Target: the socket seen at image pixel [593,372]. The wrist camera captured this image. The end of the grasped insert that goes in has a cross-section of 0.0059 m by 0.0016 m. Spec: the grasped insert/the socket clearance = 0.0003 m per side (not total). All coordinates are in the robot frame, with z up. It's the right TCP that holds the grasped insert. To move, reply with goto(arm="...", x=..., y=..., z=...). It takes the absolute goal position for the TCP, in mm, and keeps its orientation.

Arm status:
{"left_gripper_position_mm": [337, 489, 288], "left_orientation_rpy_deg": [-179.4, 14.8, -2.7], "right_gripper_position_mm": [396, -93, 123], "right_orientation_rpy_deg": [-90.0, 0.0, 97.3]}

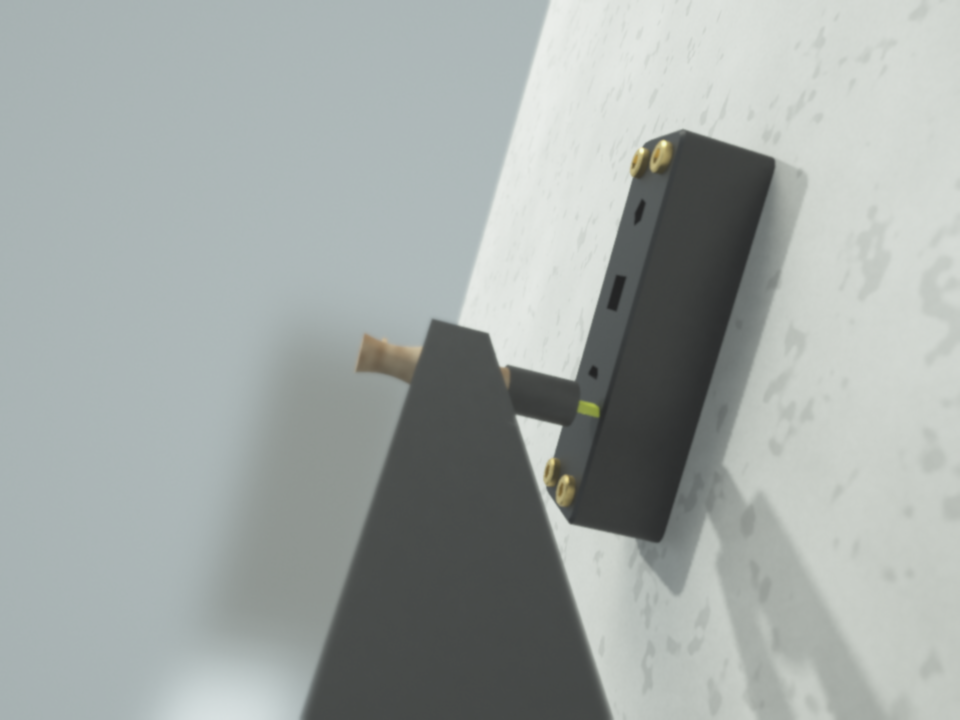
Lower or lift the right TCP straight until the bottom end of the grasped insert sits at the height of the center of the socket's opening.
goto(arm="right", x=396, y=-93, z=123)
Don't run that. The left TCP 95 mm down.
goto(arm="left", x=337, y=489, z=193)
